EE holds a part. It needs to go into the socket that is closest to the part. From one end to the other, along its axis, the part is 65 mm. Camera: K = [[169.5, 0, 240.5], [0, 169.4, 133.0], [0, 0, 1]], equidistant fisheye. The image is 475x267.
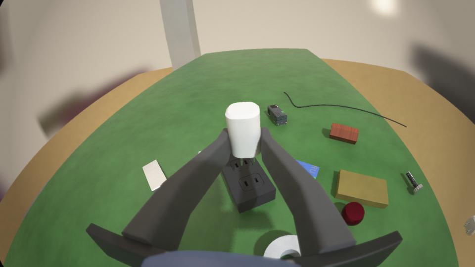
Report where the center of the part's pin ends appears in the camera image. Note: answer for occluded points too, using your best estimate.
[248, 163]
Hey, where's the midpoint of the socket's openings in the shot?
[251, 181]
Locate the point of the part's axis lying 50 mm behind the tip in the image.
[243, 122]
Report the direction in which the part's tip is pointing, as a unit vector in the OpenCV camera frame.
[0.10, 0.81, 0.58]
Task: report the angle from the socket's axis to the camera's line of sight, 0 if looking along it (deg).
38°
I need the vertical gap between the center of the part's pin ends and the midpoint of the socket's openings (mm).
31.1 mm
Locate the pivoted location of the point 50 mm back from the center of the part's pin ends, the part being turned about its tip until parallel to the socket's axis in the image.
[243, 122]
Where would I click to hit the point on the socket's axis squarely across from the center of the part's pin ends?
[249, 163]
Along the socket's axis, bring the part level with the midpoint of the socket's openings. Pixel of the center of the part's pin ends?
[249, 181]
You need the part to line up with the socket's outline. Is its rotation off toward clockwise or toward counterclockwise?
It's off toward clockwise.
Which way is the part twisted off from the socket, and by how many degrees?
Clockwise, 24°
